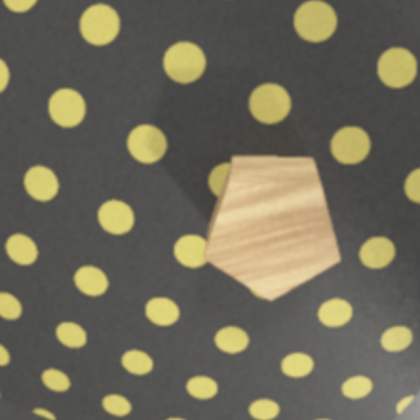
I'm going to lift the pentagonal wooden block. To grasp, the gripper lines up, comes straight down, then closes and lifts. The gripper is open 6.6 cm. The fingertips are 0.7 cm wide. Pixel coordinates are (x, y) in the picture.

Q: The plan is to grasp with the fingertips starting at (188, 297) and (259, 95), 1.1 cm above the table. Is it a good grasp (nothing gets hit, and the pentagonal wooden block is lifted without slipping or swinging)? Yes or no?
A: Yes
